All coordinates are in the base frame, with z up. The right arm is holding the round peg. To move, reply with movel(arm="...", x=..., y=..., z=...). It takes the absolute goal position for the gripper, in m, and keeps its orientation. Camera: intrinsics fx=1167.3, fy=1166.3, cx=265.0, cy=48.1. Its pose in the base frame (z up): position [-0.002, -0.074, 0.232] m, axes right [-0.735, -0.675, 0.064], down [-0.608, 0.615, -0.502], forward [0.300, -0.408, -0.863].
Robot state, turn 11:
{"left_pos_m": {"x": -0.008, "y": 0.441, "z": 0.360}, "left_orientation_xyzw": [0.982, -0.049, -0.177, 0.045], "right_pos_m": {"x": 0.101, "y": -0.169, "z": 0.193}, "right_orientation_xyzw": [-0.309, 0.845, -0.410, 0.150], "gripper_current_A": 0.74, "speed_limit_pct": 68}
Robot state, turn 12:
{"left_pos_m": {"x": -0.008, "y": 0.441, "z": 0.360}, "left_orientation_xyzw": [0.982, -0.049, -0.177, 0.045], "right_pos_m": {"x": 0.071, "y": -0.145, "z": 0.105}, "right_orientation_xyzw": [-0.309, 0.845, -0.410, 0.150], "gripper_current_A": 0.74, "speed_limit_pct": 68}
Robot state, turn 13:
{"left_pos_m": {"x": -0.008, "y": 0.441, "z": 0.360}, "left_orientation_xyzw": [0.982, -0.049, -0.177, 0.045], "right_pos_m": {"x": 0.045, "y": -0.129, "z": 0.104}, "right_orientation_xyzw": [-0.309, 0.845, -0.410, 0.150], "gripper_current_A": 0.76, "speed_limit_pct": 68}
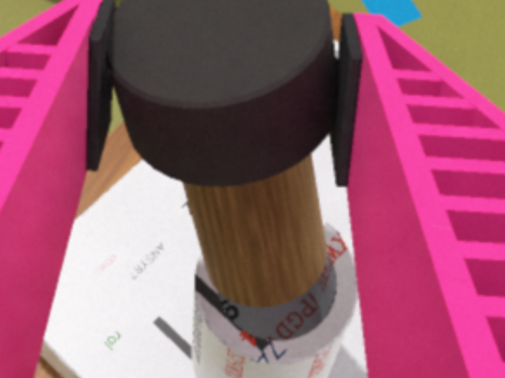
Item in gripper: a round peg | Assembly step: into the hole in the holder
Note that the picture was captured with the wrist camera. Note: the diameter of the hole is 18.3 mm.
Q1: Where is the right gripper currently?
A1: {"x": 0.045, "y": -0.129, "z": 0.104}
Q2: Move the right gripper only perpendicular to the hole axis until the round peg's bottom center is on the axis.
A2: movel(arm="right", x=0.043, y=-0.131, z=0.104)
